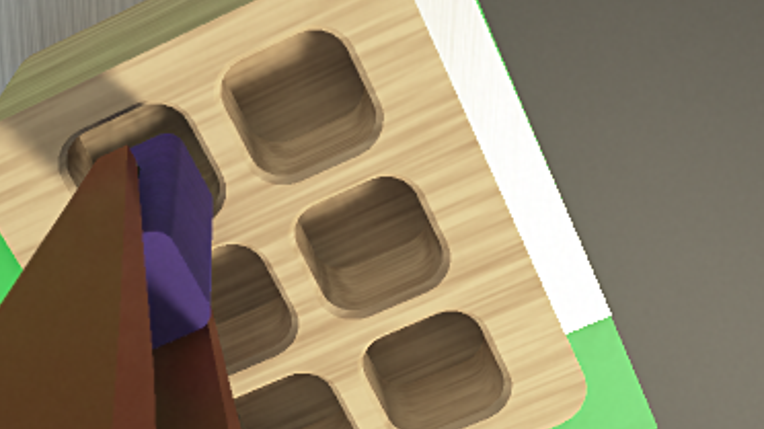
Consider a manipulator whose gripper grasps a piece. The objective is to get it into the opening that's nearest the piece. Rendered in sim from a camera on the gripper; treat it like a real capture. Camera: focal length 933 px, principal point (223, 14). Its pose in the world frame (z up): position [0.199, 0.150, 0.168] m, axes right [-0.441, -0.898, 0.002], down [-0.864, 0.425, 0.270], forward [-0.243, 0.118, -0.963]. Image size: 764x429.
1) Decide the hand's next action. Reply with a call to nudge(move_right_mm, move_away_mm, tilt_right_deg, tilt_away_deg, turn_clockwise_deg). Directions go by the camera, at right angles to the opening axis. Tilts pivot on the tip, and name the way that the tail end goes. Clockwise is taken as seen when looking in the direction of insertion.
nudge(-2.4, -1.1, 0, 0, 0)
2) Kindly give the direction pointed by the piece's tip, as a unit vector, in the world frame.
[0.00, 0.00, -1.00]
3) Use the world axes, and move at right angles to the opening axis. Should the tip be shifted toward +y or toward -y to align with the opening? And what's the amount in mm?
+y, 1.3 mm
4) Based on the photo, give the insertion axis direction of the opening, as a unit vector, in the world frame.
[0.00, 0.00, -1.00]
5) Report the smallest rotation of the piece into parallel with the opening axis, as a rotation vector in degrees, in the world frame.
[0, 0, 0]
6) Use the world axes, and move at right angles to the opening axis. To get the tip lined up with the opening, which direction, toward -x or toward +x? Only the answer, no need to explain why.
+x
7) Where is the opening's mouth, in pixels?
(142, 178)
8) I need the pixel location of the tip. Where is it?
(154, 187)
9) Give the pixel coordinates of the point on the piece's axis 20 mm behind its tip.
(145, 242)
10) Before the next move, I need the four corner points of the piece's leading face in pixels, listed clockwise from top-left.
(88, 167), (175, 127), (219, 207), (133, 246)
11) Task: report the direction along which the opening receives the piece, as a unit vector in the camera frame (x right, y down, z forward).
[0.00, -0.27, 0.96]
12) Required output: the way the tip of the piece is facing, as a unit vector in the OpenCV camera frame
[0.00, -0.27, 0.96]
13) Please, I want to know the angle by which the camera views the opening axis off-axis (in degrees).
26 degrees
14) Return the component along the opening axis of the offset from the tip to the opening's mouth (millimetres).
1.1 mm
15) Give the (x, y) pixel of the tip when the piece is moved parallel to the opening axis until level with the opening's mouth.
(154, 185)
